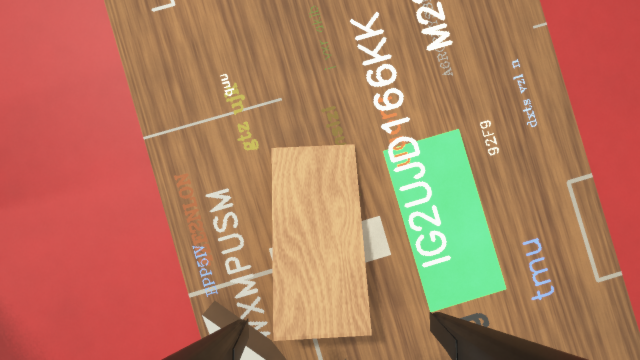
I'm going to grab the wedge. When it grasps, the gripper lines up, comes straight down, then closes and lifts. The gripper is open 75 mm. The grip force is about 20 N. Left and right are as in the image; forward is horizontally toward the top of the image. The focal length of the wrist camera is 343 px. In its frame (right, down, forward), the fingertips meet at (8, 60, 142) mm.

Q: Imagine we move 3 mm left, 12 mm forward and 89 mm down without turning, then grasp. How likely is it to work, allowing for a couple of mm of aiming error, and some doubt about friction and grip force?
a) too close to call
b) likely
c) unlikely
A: b

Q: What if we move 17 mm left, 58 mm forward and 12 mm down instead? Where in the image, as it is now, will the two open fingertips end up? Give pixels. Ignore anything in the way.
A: (216, 187) and (383, 183)

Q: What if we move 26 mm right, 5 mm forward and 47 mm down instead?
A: (312, 283) and (447, 278)

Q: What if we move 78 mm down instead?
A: (271, 277) and (388, 273)

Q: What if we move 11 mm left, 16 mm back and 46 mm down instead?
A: (243, 323) and (380, 318)

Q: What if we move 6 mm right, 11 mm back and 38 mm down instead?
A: (272, 319) and (415, 313)

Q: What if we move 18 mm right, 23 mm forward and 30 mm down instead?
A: (296, 256) and (443, 251)

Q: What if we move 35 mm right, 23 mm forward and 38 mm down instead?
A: (329, 254) and (471, 249)
